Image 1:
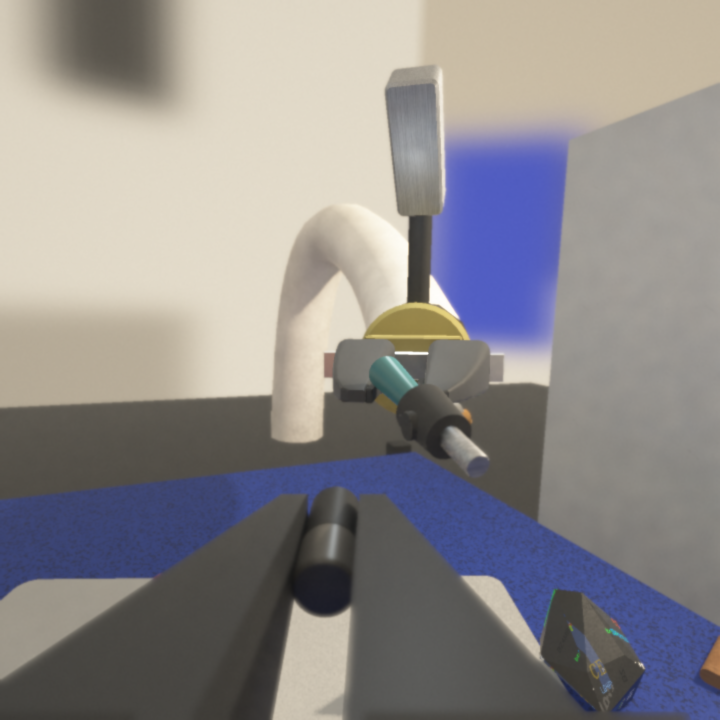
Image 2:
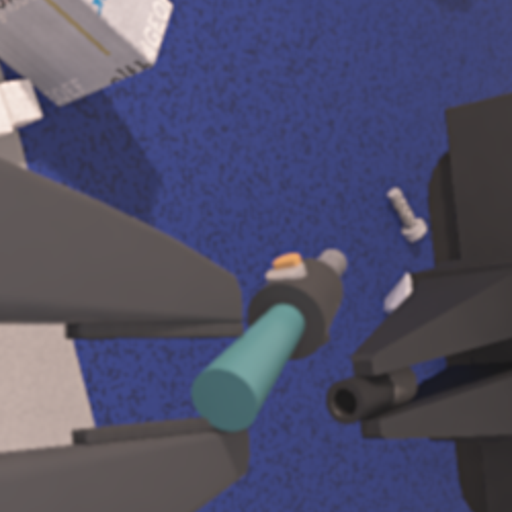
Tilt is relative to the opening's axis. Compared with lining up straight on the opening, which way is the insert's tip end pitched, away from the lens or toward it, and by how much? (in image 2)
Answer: Away from the lens, 8°
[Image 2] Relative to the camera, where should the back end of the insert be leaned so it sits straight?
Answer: Away from the camera
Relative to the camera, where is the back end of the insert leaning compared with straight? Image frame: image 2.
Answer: Toward the camera
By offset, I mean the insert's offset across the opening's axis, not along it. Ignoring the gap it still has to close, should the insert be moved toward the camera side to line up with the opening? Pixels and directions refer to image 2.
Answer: No
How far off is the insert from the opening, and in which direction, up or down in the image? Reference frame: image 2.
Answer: 27.7 mm up
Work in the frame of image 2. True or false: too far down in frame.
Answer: False
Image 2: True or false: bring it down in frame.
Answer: True
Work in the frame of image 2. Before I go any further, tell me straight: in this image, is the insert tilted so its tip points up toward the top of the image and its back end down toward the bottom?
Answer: Yes
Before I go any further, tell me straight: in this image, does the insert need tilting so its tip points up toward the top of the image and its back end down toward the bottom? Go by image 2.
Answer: No
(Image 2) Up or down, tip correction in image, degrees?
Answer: Down 20°
